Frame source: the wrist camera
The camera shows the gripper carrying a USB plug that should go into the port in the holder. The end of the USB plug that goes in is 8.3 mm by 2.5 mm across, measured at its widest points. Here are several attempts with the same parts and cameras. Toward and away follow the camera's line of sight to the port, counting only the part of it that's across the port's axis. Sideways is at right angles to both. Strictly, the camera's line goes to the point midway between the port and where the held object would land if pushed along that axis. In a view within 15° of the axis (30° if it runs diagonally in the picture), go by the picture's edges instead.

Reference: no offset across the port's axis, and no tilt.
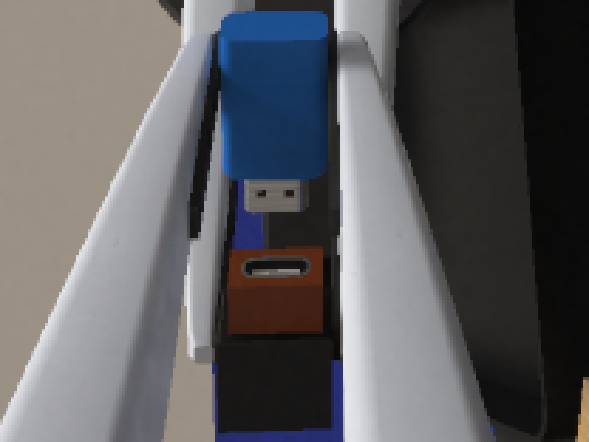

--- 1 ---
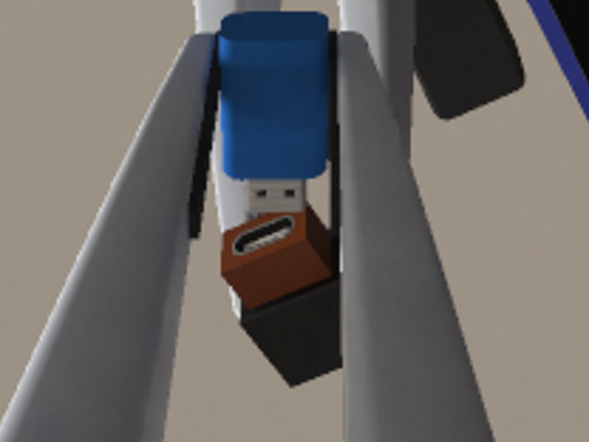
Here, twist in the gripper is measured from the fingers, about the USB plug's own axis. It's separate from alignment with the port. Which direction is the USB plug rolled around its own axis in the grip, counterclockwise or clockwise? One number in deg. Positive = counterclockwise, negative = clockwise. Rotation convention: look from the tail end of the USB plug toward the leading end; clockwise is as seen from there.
0.0

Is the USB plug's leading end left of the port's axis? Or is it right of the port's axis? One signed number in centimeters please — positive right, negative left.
0.34

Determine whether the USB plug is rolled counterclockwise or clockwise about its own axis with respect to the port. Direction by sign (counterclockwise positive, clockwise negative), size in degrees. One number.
0.0

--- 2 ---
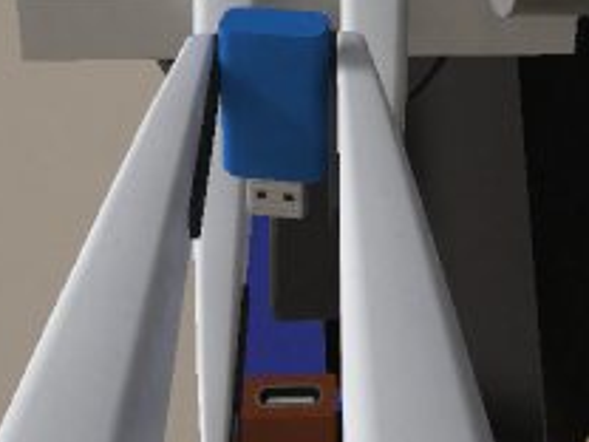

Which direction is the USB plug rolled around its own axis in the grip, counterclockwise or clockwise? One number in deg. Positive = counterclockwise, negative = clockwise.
-11.9

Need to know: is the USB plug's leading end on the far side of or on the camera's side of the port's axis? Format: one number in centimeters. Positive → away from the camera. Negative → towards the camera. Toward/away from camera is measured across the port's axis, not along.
0.17

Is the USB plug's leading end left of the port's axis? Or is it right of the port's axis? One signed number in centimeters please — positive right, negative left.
-0.15

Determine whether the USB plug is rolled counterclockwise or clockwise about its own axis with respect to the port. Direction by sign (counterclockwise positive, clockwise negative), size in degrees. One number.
-11.9

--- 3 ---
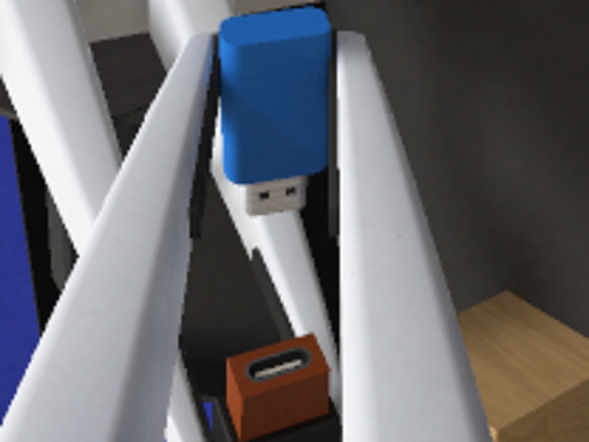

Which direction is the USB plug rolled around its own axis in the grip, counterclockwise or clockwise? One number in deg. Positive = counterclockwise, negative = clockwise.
12.7

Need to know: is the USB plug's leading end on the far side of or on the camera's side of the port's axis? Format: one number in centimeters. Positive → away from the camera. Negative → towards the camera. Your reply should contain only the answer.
0.25

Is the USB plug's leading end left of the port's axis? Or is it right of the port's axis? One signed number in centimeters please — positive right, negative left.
-0.13

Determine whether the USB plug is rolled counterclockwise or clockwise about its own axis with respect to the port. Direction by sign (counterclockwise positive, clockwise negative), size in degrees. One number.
-8.0

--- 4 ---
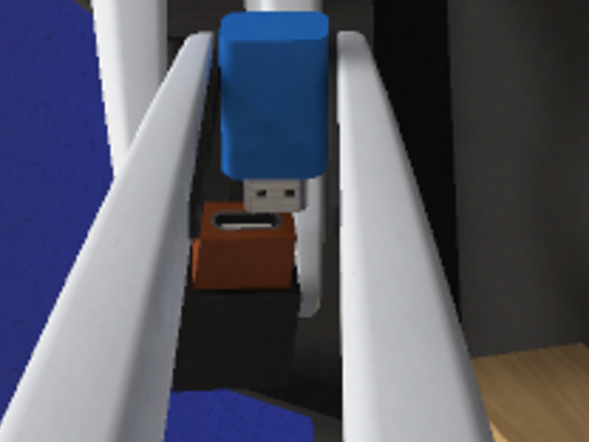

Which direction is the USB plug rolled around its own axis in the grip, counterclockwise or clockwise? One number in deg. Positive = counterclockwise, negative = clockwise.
0.0

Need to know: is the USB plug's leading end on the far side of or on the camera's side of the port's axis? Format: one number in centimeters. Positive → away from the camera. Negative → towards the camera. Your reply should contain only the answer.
0.03

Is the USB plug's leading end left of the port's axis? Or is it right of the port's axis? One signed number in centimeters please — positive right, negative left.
0.36

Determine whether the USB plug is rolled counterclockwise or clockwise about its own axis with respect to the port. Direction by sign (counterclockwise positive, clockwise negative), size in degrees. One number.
-7.6
